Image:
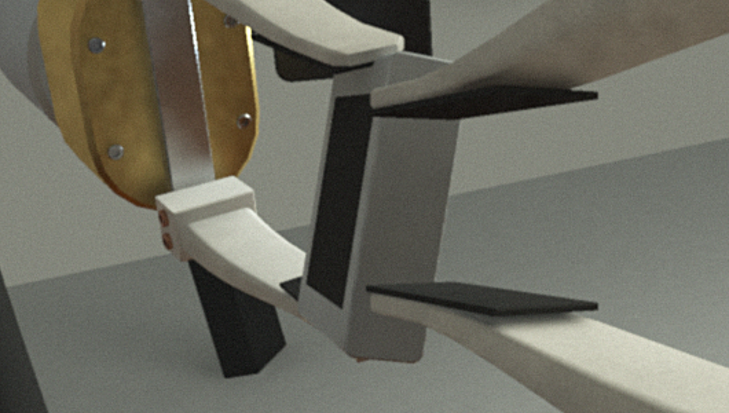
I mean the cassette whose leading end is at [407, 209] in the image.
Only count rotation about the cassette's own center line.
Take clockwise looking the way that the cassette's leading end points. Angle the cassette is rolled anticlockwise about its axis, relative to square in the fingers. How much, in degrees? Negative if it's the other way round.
+19
